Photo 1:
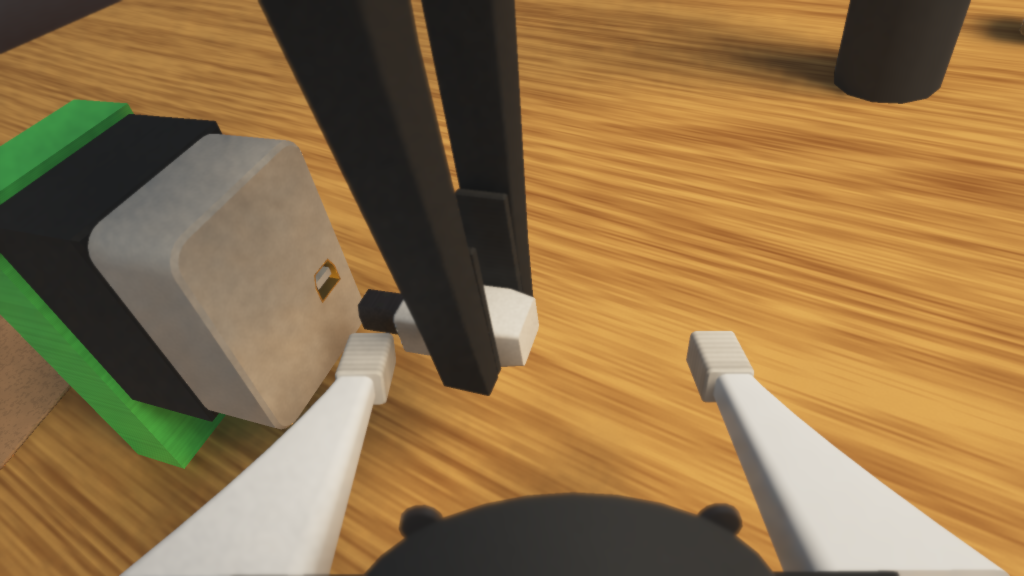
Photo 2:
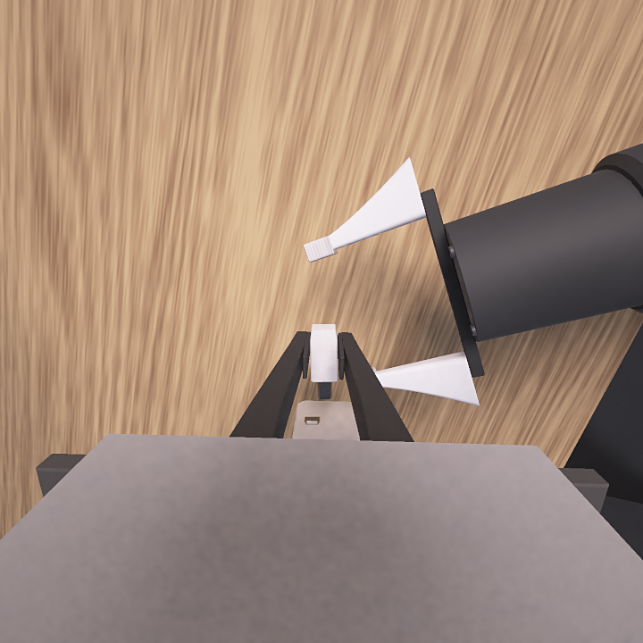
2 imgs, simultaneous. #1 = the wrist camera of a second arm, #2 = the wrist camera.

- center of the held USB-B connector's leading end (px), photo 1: (366, 307)
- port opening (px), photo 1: (326, 279)
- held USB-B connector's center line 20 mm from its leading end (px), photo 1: (440, 318)
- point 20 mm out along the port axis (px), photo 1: (393, 290)
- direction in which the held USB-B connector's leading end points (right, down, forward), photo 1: [-0.95, -0.12, 0.30]
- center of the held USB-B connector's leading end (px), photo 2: (324, 396)
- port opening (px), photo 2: (312, 420)
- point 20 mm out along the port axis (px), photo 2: (312, 390)
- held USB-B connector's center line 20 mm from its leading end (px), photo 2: (324, 364)
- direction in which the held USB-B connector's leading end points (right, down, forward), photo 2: [0.02, 0.96, 0.29]
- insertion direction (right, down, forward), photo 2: [-0.02, 0.96, 0.29]
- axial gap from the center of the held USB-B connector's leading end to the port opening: 16.4 mm
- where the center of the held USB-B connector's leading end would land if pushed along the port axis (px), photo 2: (324, 421)
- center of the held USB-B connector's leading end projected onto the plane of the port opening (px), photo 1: (311, 296)

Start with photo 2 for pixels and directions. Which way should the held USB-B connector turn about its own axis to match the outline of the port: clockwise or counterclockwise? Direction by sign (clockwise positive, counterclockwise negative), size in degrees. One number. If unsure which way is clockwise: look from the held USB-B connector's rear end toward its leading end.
0

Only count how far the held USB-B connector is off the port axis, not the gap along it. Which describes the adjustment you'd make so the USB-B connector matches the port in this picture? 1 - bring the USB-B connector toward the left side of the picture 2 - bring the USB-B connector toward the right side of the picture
1

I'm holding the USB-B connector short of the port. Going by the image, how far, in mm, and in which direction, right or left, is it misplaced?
7.1 mm, right

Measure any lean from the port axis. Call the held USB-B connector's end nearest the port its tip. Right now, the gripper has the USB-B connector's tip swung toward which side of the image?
Right

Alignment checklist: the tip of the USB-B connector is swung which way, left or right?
right

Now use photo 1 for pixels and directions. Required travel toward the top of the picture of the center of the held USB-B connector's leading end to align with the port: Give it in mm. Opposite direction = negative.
5.2
